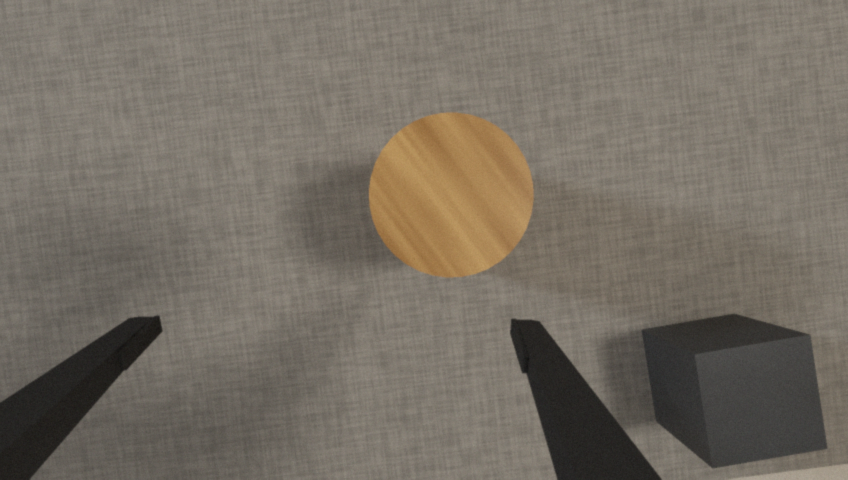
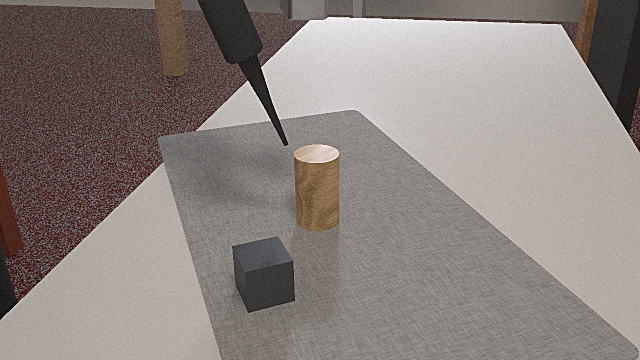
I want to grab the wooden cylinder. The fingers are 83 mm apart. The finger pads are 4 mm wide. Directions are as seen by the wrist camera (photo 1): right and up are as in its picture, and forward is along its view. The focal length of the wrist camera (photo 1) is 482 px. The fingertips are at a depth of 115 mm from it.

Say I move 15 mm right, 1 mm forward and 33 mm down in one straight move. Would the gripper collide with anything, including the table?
No.

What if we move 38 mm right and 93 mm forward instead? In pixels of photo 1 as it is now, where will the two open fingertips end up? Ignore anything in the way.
[368, 285] and [560, 287]

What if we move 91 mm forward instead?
[277, 286] and [472, 287]

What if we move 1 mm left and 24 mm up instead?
[159, 222] and [508, 225]

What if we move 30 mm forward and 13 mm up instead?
[215, 262] and [492, 265]

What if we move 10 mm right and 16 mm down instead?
[203, 388] and [551, 390]

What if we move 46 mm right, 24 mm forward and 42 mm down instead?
[368, 453] and [655, 455]

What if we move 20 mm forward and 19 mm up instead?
[200, 241] and [497, 243]
